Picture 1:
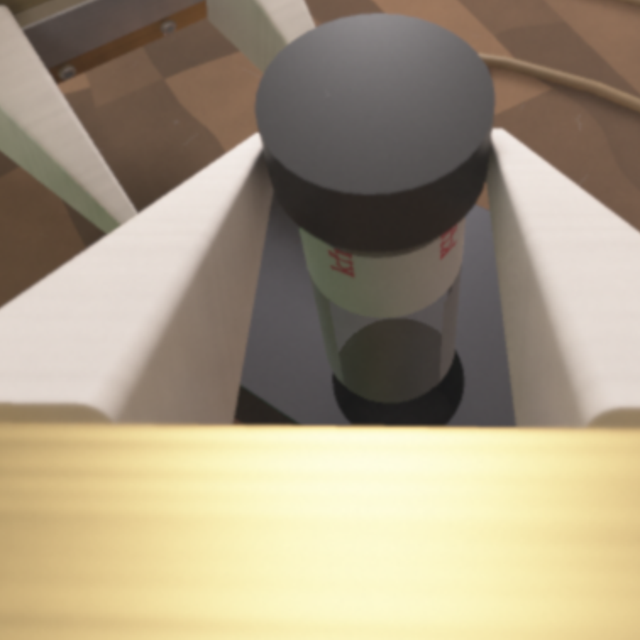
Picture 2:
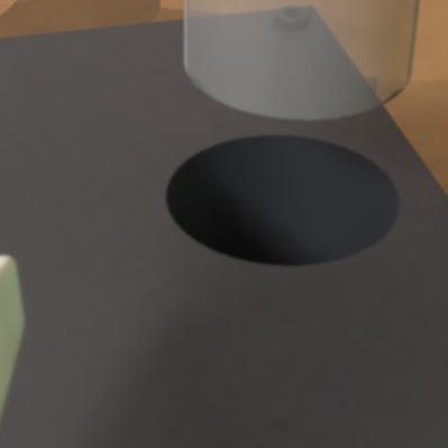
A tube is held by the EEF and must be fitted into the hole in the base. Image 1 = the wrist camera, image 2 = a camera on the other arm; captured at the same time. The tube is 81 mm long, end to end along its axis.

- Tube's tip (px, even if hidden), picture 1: (389, 341)
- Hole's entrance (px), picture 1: (398, 377)
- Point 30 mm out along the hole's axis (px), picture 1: (394, 320)
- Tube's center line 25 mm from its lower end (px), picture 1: (386, 286)
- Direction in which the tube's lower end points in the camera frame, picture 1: [0.07, 0.60, 0.80]
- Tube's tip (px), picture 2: (297, 68)
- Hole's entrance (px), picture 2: (282, 196)
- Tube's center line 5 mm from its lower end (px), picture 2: (299, 32)
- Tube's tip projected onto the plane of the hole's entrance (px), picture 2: (290, 200)
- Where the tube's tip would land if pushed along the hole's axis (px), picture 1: (392, 377)
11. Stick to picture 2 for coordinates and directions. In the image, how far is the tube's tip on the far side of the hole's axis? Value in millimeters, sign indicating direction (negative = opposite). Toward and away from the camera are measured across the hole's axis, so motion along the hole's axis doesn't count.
-0.9
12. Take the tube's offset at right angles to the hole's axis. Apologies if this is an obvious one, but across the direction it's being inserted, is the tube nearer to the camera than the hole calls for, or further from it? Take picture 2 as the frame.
nearer
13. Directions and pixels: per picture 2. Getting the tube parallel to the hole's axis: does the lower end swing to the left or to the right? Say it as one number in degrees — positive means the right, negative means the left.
0
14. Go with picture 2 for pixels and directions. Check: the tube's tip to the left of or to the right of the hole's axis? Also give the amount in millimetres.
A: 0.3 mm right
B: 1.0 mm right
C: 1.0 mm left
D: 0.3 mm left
B
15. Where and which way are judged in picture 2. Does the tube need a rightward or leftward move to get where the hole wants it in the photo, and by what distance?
Leftward, 1.0 mm
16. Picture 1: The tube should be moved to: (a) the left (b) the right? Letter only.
b
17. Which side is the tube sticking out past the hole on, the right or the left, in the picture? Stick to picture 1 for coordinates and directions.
left
